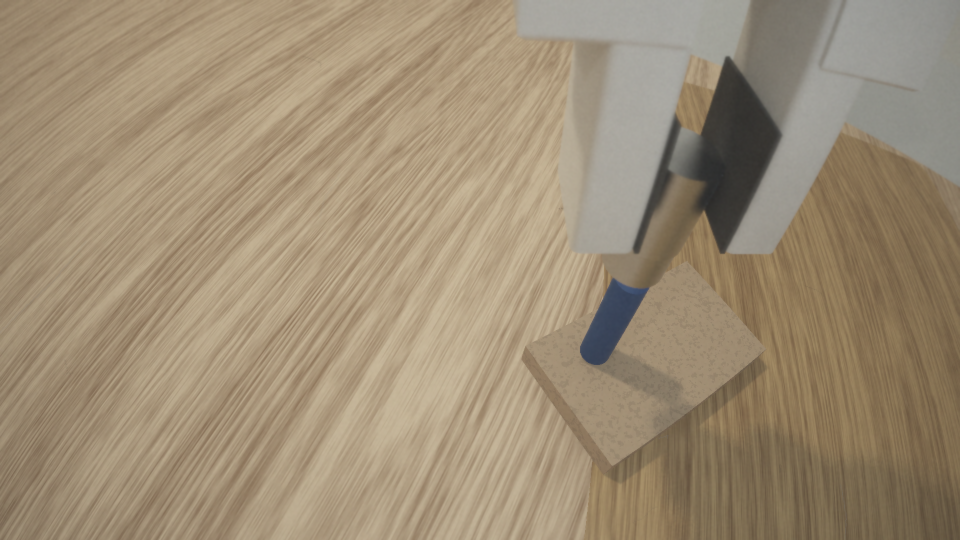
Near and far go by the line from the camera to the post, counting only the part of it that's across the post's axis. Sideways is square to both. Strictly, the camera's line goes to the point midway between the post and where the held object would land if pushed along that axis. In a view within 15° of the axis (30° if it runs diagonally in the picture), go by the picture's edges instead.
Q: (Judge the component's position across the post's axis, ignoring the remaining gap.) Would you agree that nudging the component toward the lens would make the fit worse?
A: Yes
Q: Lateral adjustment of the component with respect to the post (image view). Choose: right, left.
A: Right
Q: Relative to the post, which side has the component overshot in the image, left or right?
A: Left
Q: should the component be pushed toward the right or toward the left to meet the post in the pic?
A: toward the right
